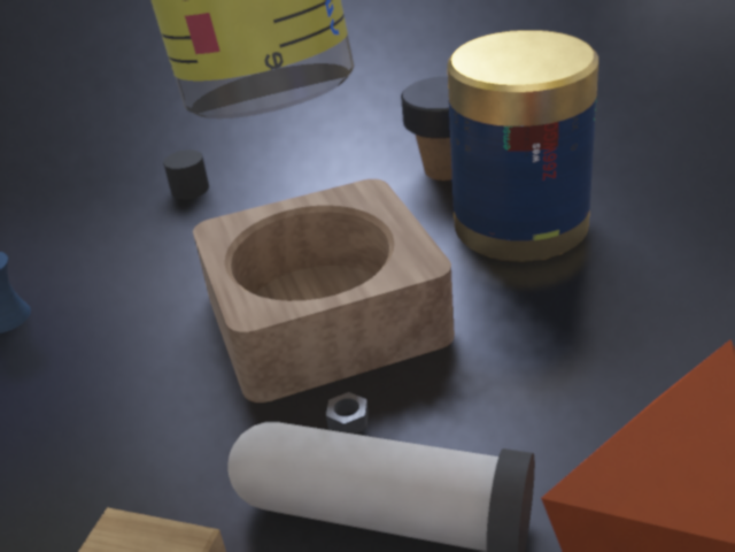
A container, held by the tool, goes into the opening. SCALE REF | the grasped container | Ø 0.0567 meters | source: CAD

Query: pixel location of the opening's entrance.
[309, 249]
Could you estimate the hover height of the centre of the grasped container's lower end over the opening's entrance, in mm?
66.2 mm
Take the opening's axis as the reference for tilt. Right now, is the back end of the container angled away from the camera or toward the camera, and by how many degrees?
Away from the camera, 8 degrees
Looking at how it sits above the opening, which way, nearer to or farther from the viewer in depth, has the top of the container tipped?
Away from the viewer
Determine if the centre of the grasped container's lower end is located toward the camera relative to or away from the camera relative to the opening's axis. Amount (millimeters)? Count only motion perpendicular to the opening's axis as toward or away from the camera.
toward, 4.2 mm
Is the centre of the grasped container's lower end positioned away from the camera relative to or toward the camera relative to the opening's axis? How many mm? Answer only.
toward, 4.2 mm
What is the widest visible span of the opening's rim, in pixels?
160 px
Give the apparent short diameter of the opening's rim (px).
87 px
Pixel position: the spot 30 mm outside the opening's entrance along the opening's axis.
[298, 178]
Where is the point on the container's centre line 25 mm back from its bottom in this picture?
[250, 12]
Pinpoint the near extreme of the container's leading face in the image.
[272, 111]
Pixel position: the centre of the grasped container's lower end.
[270, 89]
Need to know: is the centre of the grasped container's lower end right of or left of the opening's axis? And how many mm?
left, 4.4 mm
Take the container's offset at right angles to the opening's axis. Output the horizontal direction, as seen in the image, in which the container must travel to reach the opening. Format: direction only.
right
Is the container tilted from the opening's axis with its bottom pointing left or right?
right
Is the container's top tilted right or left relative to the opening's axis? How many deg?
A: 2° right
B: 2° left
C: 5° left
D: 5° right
C
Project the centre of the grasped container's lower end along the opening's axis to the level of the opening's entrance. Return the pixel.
[298, 257]
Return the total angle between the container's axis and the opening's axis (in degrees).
10°
